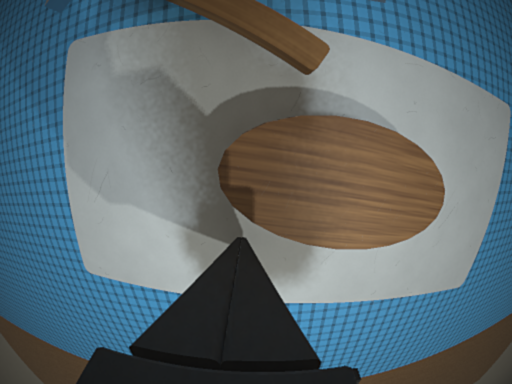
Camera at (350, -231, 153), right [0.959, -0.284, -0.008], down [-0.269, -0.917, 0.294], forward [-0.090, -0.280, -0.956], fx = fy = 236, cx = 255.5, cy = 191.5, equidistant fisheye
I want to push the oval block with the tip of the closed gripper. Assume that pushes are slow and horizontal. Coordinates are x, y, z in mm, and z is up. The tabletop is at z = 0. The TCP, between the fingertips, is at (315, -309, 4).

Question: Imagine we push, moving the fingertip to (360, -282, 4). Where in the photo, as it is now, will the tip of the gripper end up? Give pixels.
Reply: (293, 192)

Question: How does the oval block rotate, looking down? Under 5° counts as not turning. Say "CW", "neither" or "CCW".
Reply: CW
